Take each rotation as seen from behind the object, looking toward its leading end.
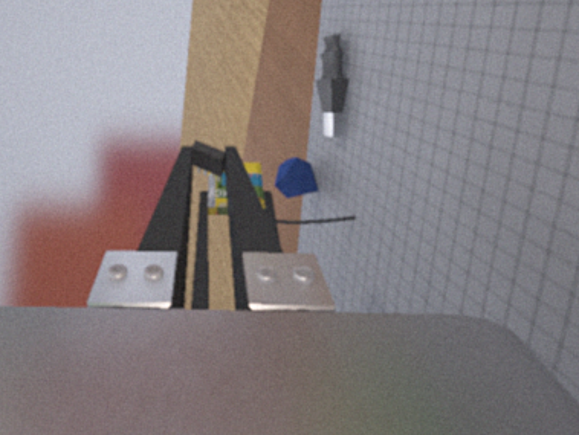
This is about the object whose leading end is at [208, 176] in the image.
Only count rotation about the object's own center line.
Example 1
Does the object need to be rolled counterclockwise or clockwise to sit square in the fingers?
Counterclockwise
